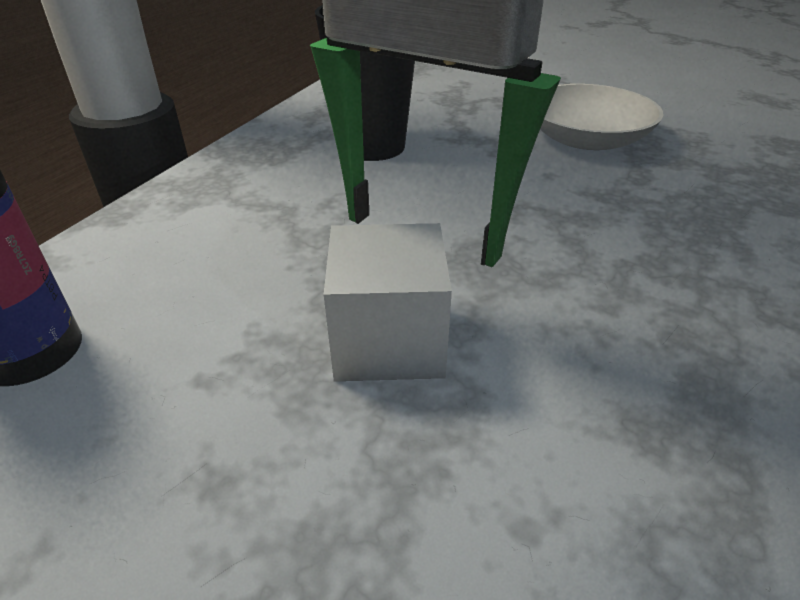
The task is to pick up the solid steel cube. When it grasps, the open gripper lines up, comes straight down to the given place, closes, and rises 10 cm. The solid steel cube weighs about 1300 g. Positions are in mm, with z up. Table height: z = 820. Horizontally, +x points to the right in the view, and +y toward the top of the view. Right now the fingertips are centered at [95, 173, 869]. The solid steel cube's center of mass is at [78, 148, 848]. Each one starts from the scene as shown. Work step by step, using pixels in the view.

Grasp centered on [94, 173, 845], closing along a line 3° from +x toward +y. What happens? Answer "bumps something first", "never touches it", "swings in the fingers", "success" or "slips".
Open fingertips: [353, 278] and [484, 273]
Their height above the table: 25 mm
Way in: a finger hits the solid steel cube at [349, 226].
Answer: bumps something first

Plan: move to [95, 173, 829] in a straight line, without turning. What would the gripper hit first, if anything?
Path of the gripper's tip: [421, 238] to [420, 297]
Height above the table: 49 mm to 9 mm
Nothing is in the way.
Answer: Nothing

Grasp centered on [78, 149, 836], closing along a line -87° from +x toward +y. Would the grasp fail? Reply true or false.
Open fingertips: [386, 275] and [390, 367]
Their height above the table: 16 mm
Way in: clear.
The fingers overlap it by 39 mm from their tips.
Width at the pads: 55 mm
Once gripped, the pads press on it head-on.
Weight: about 1300 g
Center of mass: [387, 301], 1 mm horizontally from the middle of where it's gripped
The pads can hold that.
Answer: false
